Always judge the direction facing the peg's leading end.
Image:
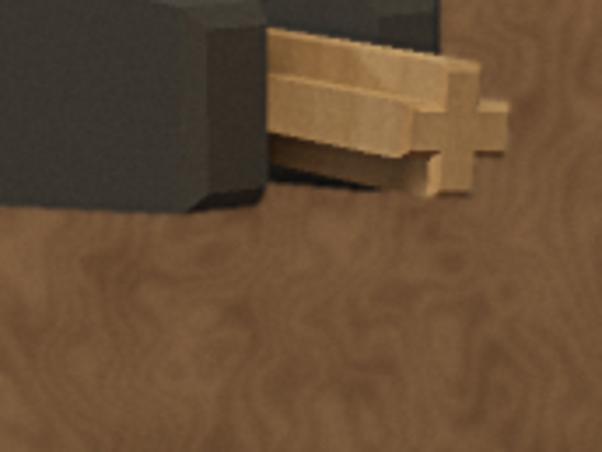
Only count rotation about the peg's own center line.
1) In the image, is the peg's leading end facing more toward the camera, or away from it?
Toward
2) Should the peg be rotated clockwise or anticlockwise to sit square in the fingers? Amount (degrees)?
Anticlockwise, 5.4°
